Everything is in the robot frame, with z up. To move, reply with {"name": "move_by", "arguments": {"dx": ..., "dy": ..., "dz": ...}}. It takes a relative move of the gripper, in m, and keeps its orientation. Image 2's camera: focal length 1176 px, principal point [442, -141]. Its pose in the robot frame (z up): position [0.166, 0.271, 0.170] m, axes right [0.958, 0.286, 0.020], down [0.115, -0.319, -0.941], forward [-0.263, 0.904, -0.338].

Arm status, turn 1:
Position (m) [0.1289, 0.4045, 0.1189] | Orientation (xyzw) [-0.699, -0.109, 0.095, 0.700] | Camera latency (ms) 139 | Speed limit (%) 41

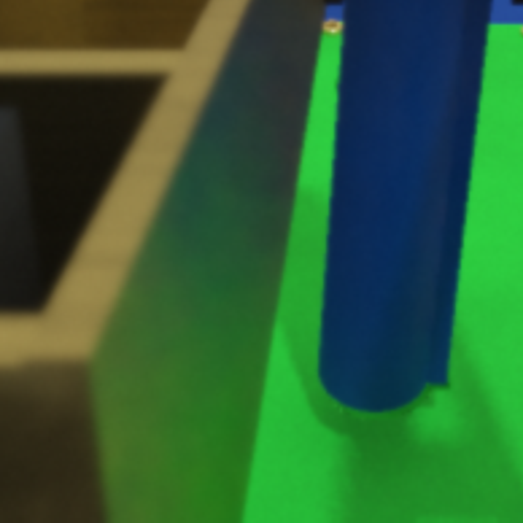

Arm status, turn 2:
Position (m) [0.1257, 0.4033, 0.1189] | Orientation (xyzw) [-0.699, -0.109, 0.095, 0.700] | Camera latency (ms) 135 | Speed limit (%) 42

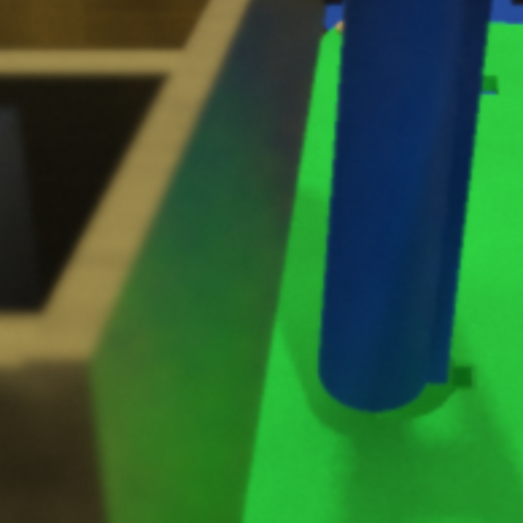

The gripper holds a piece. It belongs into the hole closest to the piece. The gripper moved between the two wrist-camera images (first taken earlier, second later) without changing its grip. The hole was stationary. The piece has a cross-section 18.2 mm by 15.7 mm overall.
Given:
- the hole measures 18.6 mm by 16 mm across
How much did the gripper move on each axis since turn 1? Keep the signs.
[-0.0032, -0.0012, 0.0000]
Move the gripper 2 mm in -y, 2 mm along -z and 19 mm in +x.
{"name": "move_by", "arguments": {"dx": 0.0190, "dy": -0.0020, "dz": -0.0020}}
